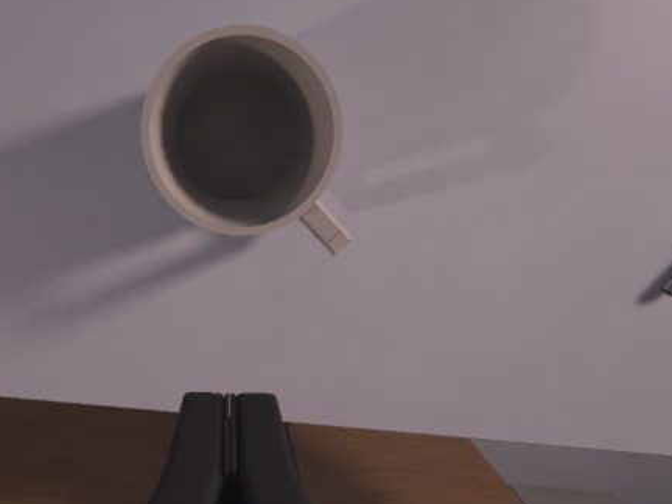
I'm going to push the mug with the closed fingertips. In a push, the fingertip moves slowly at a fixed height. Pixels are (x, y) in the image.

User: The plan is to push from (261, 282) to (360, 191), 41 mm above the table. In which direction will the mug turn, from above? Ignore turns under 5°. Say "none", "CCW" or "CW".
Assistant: CCW
